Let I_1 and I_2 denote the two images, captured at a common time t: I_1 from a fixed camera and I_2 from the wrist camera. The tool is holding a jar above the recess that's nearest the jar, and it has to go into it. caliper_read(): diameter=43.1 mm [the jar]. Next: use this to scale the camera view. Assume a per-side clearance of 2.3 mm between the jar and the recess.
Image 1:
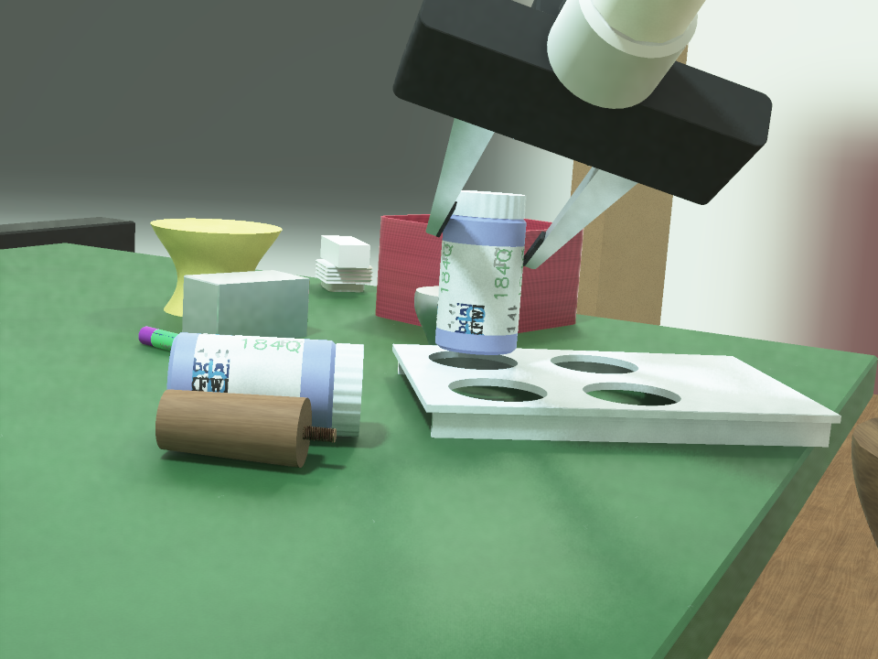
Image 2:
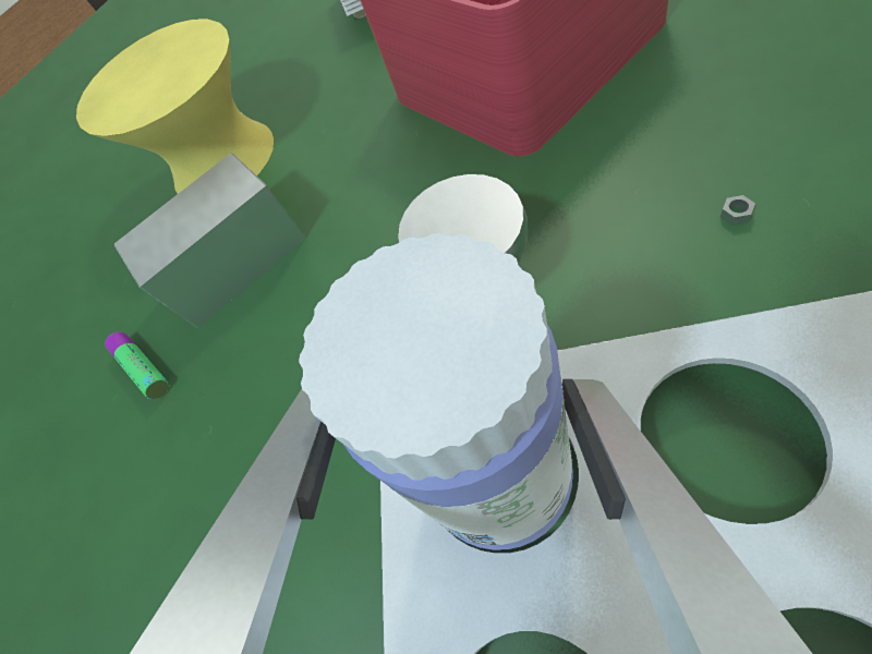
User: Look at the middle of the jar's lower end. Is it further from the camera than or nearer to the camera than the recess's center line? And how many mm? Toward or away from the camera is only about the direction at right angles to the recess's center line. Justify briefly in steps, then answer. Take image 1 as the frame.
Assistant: Image 1: bottom at [475, 348], recess at [473, 359]
Image 2: bottom at [497, 471], recess at [498, 468]
Let g be the gap along the axis, d the offset away from image 1's camera, and s the offset to the right in image 1
s ≈ 0.8 mm
In image 1 it looks 6.1 mm out along the axis: 0.98 g + 0.2 d = 6.1
In image 2 it looks -0.4 mm out along the axis: 0.27 g + 0.76 d - 0.59 s = -0.4
Solving: g = 6.7 mm, d = -2.3 mm
Answer: 2.3 mm nearer
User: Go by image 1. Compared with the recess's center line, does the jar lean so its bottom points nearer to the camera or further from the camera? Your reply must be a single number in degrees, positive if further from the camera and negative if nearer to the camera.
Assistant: -2
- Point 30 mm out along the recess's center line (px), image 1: [477, 304]
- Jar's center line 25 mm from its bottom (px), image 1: [479, 301]
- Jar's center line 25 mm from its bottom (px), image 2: [481, 444]
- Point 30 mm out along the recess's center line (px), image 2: [479, 441]
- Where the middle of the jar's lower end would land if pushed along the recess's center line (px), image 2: [500, 476]
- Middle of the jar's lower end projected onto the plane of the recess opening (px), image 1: [474, 360]
